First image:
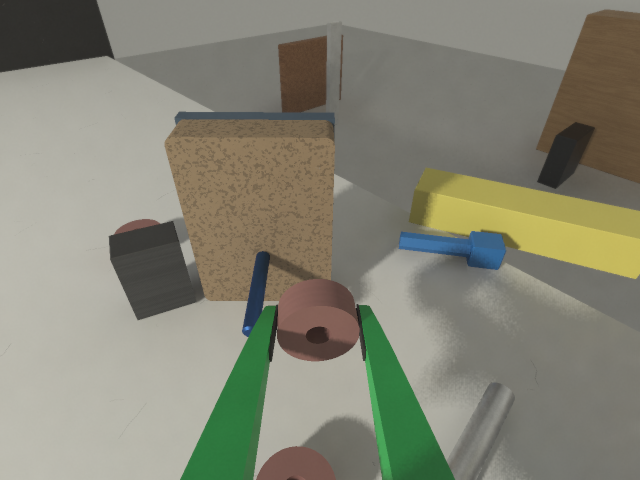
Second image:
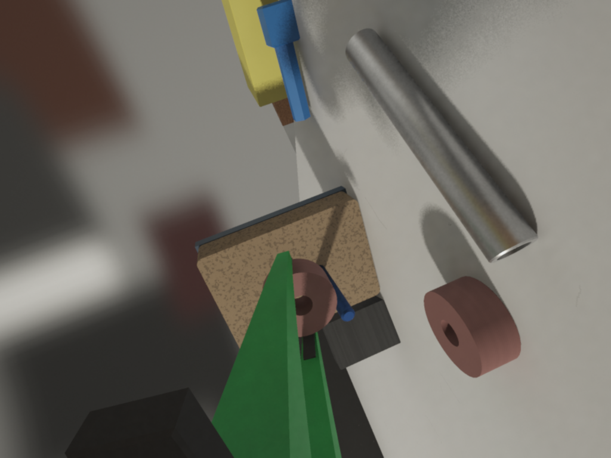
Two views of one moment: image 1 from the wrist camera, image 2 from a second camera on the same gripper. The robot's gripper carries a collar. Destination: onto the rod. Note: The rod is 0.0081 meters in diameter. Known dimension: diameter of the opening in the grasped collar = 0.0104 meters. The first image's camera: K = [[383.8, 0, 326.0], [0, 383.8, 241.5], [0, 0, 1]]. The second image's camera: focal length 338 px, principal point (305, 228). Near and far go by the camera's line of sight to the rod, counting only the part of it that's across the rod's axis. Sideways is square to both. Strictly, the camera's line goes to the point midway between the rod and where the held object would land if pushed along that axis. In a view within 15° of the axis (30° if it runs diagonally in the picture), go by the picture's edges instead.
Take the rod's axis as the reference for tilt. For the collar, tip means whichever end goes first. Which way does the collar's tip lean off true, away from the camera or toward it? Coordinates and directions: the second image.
Away
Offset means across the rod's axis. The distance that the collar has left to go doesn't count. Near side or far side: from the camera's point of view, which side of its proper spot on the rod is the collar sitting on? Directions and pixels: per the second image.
Near side
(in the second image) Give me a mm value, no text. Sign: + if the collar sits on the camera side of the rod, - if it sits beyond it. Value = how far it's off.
34
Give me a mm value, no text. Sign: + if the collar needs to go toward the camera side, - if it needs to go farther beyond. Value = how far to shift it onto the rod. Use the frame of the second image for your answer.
-34
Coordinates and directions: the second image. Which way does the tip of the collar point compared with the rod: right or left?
Right
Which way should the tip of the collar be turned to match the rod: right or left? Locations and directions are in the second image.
Left
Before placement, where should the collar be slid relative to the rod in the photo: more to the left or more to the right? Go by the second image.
It should be slid more to the right.
